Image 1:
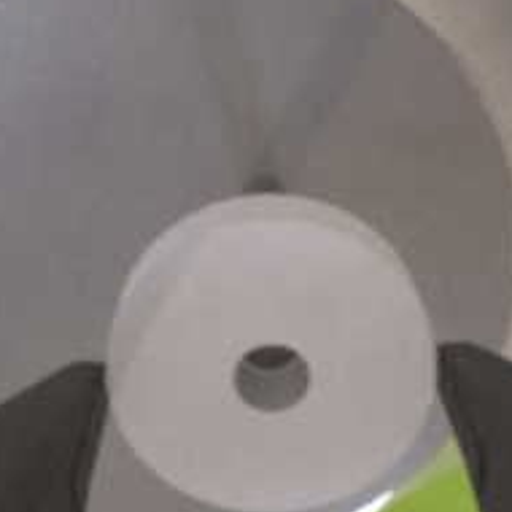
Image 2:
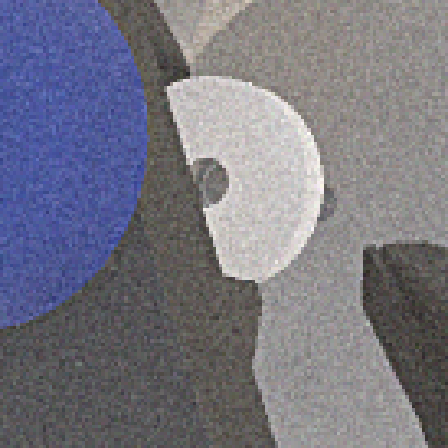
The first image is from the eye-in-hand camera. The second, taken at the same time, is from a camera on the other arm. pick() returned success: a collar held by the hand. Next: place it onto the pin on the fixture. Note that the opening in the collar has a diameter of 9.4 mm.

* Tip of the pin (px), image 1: (269, 342)
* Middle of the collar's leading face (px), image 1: (269, 341)
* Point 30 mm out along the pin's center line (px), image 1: (276, 470)
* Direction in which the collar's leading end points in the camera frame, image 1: [-0.10, -0.40, 0.91]
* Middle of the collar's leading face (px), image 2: (223, 185)
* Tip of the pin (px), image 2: (224, 185)
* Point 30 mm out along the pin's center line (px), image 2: (167, 175)
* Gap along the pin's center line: 0 mm
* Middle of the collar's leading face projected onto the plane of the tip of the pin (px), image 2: (224, 185)
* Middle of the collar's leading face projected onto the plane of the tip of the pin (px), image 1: (269, 341)
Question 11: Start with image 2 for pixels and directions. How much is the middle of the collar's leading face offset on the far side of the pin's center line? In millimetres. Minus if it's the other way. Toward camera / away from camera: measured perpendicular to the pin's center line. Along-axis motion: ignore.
0
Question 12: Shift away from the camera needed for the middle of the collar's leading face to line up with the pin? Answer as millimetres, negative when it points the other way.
0
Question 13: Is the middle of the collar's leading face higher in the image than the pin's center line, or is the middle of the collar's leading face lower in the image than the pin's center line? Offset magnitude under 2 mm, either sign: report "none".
none
